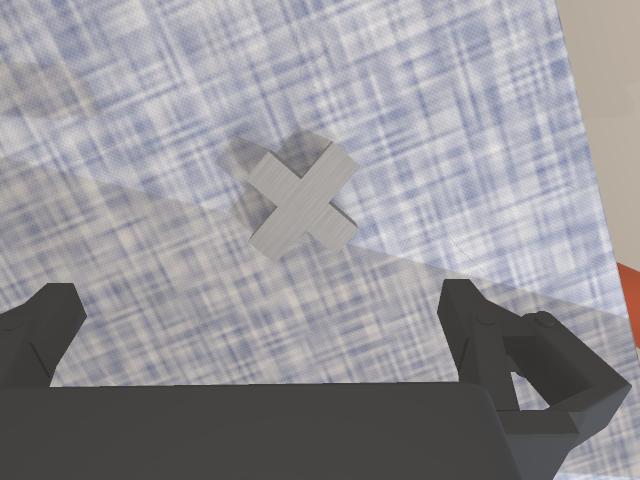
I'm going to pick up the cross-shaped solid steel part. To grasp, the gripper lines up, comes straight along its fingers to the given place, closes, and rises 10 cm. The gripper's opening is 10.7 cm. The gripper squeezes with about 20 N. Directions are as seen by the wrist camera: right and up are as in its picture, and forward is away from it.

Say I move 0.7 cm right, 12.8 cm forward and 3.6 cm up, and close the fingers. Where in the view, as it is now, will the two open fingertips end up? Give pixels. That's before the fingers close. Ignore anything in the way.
(211, 210) and (391, 209)

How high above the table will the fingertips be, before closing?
1.3 cm

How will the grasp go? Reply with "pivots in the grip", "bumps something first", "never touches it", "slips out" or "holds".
holds
